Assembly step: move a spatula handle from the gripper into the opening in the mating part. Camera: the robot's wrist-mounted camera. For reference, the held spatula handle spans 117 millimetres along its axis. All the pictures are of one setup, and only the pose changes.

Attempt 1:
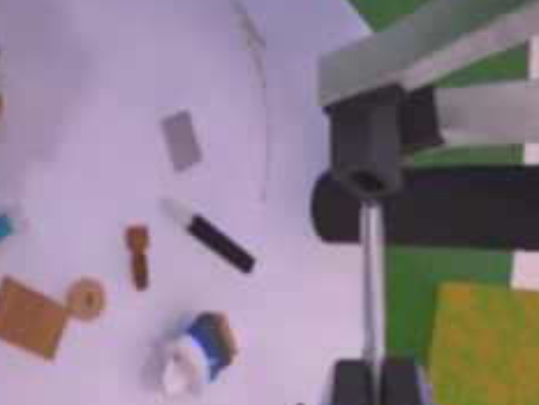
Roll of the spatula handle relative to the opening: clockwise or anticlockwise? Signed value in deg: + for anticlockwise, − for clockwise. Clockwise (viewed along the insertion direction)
-25.4
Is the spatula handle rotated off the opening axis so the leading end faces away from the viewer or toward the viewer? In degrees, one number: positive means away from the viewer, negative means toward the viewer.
+0.8
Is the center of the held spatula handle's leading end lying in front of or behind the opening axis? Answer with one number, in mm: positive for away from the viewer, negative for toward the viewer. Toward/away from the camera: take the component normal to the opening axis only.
+1.8
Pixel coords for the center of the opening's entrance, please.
[367, 182]
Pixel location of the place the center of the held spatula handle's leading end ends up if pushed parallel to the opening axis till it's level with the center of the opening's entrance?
[370, 184]
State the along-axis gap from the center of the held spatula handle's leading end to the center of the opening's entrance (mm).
7.5 mm

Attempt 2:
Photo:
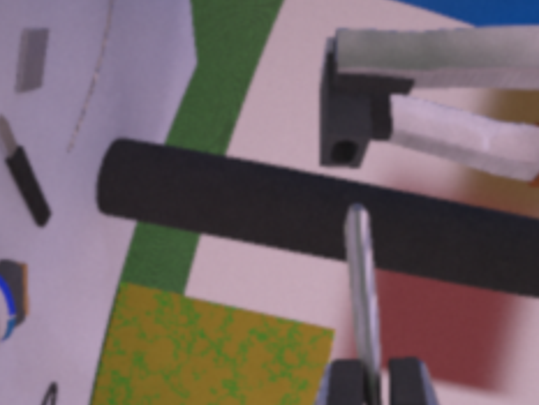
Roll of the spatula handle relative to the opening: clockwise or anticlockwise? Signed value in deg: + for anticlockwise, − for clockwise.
+1.3
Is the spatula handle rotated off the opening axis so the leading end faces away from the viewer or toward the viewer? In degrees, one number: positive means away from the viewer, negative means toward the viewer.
+3.2
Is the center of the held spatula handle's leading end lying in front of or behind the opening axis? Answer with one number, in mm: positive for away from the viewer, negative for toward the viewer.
-4.3
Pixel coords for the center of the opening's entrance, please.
[343, 152]
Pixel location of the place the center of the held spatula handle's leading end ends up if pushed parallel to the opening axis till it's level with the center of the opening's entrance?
[353, 146]
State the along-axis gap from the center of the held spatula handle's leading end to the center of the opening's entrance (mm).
24.4 mm

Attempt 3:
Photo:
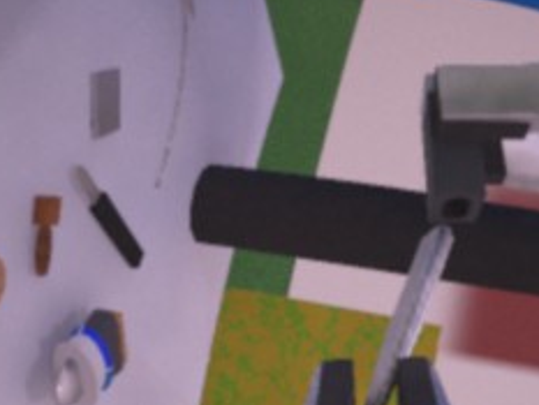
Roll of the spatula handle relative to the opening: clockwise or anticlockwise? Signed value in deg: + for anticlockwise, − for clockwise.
-27.1
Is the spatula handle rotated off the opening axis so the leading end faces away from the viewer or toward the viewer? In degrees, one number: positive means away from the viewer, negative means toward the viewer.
+15.5
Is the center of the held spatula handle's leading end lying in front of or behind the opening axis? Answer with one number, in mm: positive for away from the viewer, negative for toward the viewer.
+15.6
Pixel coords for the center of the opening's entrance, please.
[456, 208]
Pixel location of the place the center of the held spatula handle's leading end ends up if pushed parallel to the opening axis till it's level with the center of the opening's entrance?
[440, 228]
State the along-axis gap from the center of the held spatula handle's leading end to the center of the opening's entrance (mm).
1.0 mm

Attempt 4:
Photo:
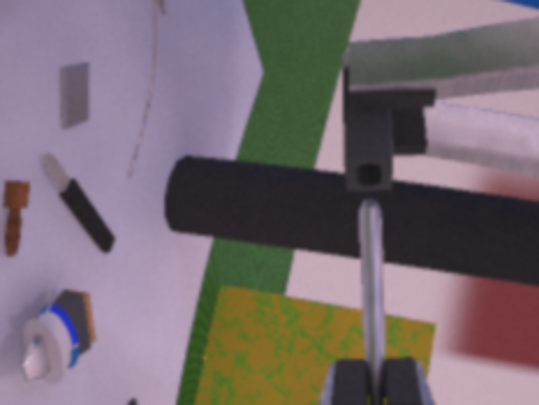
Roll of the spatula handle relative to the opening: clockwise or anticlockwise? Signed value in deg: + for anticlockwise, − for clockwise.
0.0
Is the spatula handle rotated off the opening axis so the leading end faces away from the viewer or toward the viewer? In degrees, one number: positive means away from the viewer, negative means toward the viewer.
0.0
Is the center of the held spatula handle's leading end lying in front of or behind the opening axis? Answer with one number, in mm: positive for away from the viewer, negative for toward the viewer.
0.0
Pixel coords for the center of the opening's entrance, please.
[369, 175]
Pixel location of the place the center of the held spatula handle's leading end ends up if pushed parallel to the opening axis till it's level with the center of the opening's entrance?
[369, 175]
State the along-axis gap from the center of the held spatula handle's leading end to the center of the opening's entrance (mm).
10.6 mm

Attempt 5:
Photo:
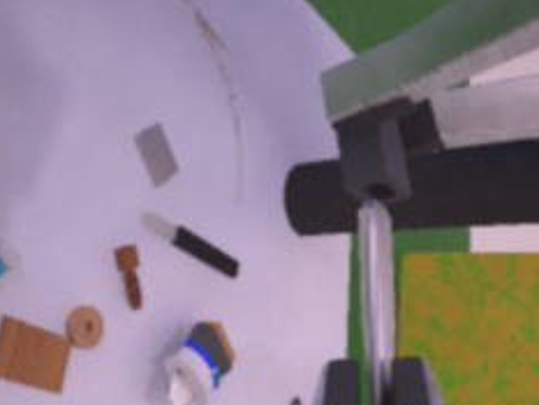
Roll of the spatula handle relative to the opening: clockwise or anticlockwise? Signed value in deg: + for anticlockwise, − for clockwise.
+2.9
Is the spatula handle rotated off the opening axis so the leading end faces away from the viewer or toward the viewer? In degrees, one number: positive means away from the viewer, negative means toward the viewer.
+3.4
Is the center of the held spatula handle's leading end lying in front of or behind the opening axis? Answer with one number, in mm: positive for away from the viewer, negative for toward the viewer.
-6.1
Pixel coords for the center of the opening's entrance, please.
[379, 192]
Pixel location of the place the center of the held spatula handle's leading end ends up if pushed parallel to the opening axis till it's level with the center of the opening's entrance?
[371, 186]
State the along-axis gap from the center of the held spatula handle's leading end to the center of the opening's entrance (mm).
6.3 mm

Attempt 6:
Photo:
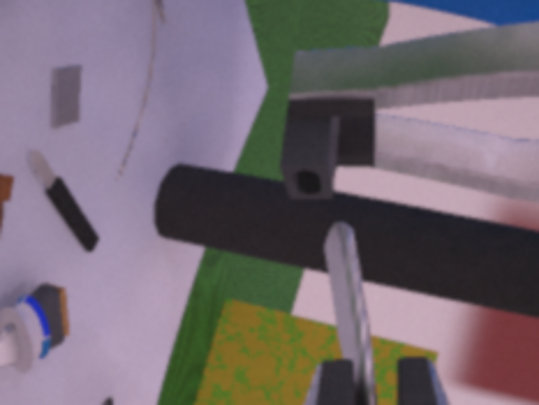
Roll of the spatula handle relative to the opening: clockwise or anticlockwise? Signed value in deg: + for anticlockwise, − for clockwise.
-27.9
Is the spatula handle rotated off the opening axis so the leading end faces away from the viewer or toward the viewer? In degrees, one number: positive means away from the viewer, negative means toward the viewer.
+14.0
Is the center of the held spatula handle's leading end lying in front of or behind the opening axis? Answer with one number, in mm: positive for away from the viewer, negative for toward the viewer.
+12.4
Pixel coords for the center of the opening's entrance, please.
[307, 182]
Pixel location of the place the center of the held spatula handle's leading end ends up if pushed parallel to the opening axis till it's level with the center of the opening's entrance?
[338, 201]
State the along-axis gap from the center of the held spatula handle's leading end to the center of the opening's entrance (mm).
10.7 mm

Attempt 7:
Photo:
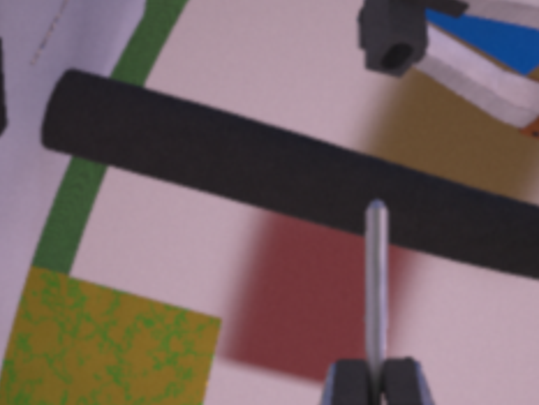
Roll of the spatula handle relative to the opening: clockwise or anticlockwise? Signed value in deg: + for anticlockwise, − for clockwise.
+25.2
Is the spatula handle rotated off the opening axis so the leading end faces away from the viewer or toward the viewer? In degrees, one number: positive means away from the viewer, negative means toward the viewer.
+1.4
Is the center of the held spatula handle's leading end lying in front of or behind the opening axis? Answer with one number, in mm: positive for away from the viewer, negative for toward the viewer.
+2.1
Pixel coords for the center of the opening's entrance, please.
[396, 56]
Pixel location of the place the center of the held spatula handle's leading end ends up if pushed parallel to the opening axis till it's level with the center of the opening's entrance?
[371, 61]
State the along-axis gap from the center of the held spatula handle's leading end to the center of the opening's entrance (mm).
59.9 mm

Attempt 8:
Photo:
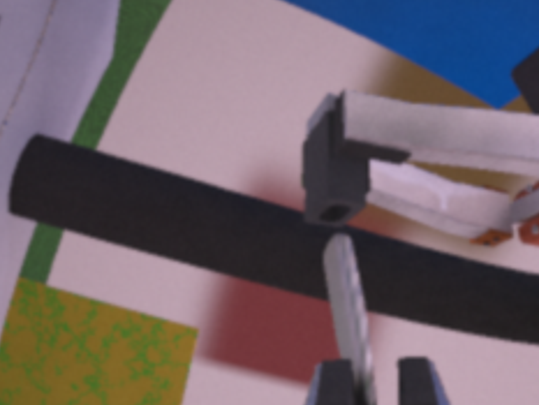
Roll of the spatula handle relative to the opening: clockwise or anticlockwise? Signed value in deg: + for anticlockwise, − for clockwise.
-3.6
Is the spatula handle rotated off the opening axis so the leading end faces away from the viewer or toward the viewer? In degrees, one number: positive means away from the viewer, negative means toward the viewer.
+22.4
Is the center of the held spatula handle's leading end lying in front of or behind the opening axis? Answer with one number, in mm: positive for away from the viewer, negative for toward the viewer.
+0.1
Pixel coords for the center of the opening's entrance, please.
[334, 213]
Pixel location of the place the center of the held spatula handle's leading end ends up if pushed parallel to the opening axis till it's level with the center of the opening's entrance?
[335, 213]
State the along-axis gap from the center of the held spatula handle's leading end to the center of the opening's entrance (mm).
10.6 mm
